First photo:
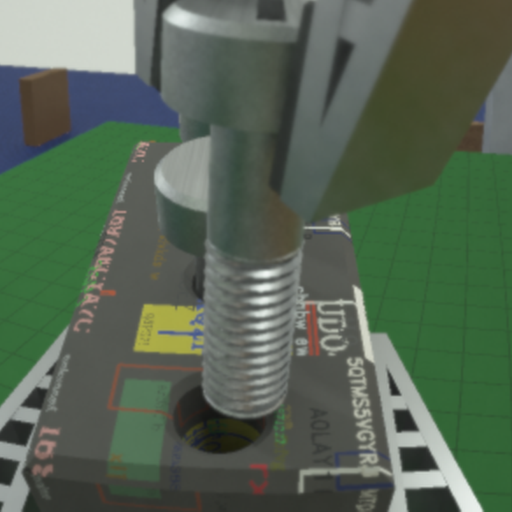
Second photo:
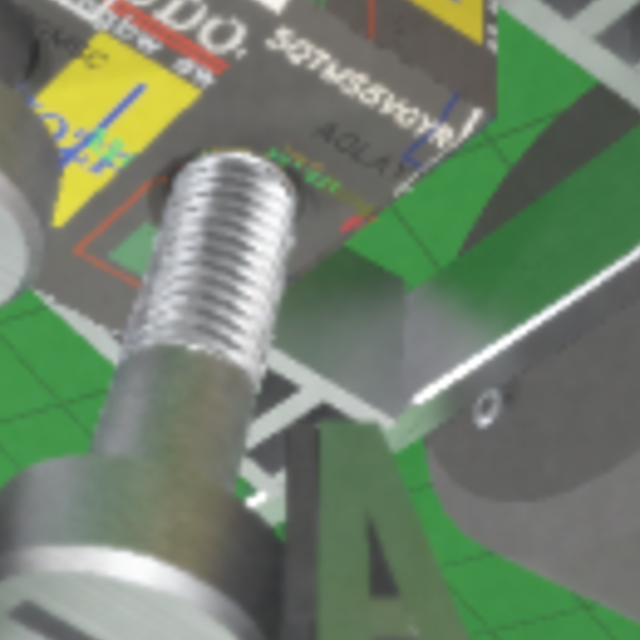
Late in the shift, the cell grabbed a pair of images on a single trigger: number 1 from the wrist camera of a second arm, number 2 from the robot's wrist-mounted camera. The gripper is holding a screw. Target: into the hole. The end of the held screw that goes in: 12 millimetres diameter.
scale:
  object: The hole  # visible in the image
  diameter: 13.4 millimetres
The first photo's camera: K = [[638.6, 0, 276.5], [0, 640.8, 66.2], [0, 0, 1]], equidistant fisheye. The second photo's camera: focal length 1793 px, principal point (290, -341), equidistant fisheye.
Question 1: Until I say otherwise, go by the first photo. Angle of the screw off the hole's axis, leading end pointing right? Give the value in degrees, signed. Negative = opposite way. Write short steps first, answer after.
Leading end at (244, 391)
50 mm back along its center line: (268, 38)
If it were straight, that would be at (239, 54)
The difference has a component of 32.8 px right
At about 9.71 px/mm, that's 32.8 / 9.71 = 3.4 mm
Its back end leans asin(3.4 / 50) = 4° that way, so its leading end points left
=> -4
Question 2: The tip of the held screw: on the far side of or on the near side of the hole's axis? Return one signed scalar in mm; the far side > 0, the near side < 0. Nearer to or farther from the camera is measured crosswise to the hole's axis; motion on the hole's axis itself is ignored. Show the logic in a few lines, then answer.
The first photo: leading end at (244, 391), hole at (219, 410)
The second photo: leading end at (237, 197), hole at (233, 208)
Let g be the gap along the axis, d the offset away from the first photo's camera, and s the offset to the right in the first photo
s ≈ 3.6 mm
In the first photo it looks 2.5 mm out along the axis: 0.61 g + 0.79 d - 0.03 s = 2.5
In the second photo it looks -1.0 mm out along the axis: 0.73 g - 0.3 d - 0.61 s = -1.0
Solving: g = 2.3 mm, d = 1.5 mm
=> 1.5
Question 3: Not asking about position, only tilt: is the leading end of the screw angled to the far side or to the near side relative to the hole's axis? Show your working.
If it were straight, the screw would be seen about 39° from end-on
It's seen about 46° from end-on
Its back end leans 46 - 39 = 7° to the far side, so its leading end points to the near side
=> Near side
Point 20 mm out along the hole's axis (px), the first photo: (212, 311)
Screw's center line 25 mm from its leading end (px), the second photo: (185, 386)
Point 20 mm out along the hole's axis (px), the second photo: (209, 373)
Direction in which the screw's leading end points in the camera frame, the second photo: [0.14, -0.37, 0.92]
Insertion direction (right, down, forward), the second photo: [0.08, -0.49, 0.87]
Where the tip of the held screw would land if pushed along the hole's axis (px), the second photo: (239, 180)
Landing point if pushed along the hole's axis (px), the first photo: (244, 401)
